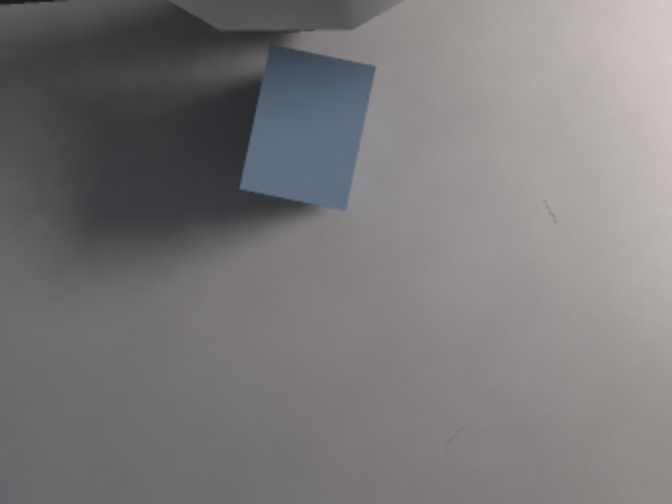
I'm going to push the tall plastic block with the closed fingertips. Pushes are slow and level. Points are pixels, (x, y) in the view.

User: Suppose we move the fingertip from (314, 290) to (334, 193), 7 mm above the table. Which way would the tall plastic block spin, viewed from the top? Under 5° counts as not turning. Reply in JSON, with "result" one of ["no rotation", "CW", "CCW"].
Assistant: {"result": "CCW"}
